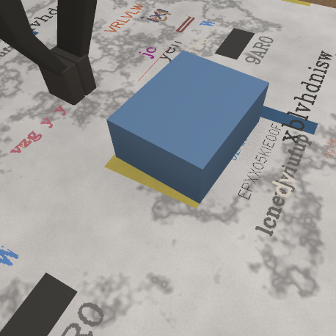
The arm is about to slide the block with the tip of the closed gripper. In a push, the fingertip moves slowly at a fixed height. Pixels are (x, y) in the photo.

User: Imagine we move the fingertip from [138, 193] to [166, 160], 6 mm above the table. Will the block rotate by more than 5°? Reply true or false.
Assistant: false
